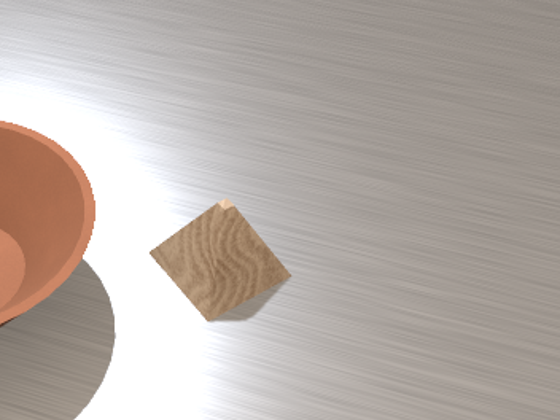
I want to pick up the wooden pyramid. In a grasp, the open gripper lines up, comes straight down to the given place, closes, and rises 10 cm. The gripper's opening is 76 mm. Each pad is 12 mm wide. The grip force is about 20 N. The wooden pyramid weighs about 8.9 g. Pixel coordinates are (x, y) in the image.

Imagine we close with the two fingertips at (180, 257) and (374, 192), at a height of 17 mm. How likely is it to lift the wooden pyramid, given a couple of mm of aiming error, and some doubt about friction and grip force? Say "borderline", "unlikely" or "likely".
borderline
